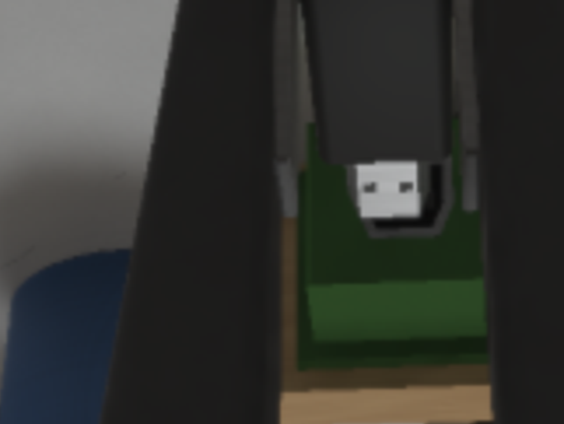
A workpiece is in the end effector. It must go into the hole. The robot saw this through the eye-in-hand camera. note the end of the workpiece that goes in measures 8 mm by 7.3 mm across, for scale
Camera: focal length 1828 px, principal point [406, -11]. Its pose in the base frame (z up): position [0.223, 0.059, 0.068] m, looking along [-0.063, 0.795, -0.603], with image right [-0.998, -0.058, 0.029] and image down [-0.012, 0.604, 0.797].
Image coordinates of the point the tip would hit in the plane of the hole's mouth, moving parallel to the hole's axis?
[391, 222]
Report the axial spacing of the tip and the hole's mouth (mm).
7.3
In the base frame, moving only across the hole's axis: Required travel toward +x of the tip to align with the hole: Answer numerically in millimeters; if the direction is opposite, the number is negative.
-1.3
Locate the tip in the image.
[388, 185]
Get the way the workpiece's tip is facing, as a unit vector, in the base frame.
[-0.08, 1.00, 0.00]
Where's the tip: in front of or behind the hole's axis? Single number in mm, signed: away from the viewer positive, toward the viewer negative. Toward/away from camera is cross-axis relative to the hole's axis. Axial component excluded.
-3.0
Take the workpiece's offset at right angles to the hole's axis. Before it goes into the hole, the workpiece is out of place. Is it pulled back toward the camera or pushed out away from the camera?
Pulled back
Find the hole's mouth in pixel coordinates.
[403, 196]
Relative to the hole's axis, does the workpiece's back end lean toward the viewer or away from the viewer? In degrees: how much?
0°
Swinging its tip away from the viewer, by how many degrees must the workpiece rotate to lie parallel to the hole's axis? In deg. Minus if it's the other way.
0
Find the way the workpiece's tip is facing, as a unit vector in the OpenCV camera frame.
[0.02, 0.60, 0.80]
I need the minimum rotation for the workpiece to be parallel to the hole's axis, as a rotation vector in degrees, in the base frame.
[0, 0, 0]
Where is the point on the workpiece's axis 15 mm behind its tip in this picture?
[383, 100]
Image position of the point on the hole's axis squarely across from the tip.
[401, 158]
